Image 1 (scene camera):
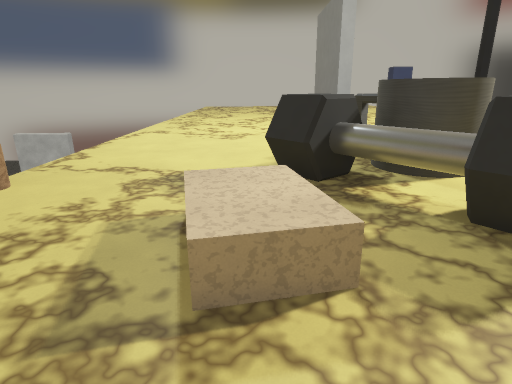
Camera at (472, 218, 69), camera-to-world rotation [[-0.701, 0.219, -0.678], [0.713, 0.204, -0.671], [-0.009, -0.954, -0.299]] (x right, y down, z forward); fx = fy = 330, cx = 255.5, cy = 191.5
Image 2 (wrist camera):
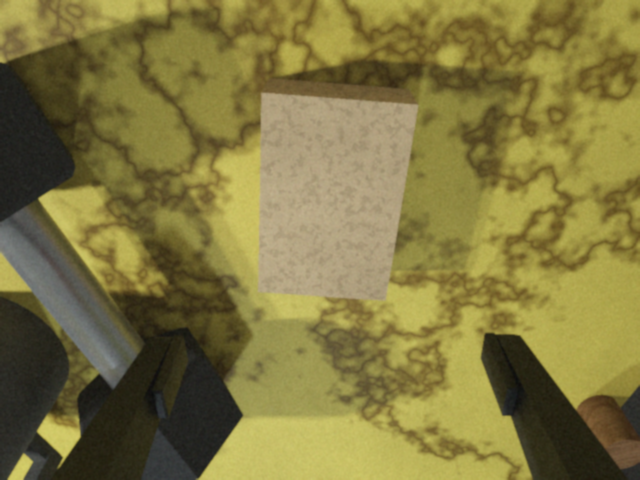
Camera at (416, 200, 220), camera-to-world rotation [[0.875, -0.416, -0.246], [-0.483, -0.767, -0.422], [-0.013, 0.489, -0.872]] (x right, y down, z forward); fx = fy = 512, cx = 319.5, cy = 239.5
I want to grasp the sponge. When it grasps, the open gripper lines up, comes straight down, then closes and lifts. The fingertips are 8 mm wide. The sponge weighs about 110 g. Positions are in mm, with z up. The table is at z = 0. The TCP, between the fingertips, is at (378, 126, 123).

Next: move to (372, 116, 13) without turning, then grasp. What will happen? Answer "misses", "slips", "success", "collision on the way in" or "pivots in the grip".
success

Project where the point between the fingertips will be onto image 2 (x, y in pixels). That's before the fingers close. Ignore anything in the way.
(330, 198)

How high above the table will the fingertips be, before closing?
13 mm

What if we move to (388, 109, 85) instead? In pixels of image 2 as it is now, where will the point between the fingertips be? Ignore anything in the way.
(385, 290)

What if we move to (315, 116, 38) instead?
(214, 282)
